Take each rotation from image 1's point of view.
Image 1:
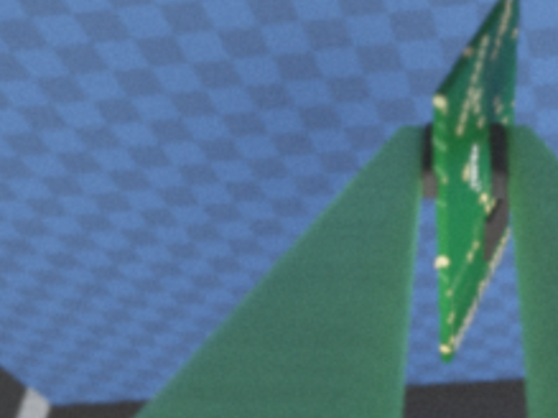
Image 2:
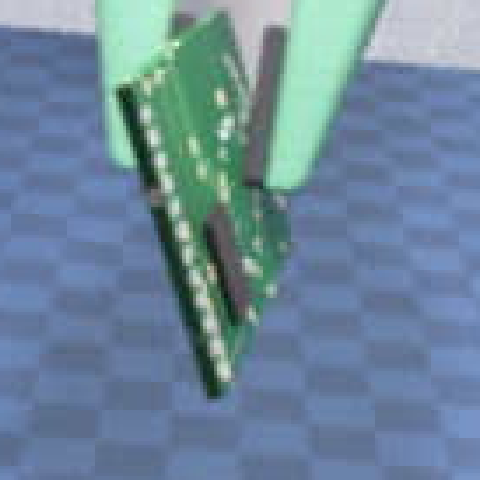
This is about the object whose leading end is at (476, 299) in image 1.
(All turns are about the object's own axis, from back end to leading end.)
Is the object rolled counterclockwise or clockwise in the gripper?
clockwise

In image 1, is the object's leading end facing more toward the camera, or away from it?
away

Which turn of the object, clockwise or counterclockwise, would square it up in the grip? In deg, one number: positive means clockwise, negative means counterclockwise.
-23
